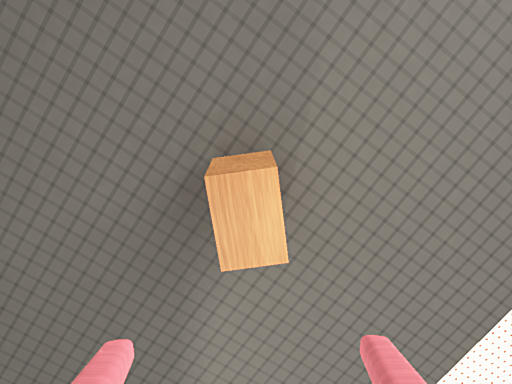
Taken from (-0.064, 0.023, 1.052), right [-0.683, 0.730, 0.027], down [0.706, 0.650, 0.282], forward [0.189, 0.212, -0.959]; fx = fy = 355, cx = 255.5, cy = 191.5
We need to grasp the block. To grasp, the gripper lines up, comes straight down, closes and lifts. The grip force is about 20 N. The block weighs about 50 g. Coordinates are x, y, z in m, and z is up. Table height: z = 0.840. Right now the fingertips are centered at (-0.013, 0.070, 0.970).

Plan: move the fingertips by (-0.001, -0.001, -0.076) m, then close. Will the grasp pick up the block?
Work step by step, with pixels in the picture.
Open fingertips: (180, 234) and (311, 233)
Their height above the table: 0.054 m
Way in: clear.
Between the pads: nothing. They close 0.007 m short of it.
Answer: No.

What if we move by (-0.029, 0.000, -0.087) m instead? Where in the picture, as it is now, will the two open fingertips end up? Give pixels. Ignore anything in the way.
(222, 189) and (349, 188)

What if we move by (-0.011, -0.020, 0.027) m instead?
(37, 357) and (374, 351)
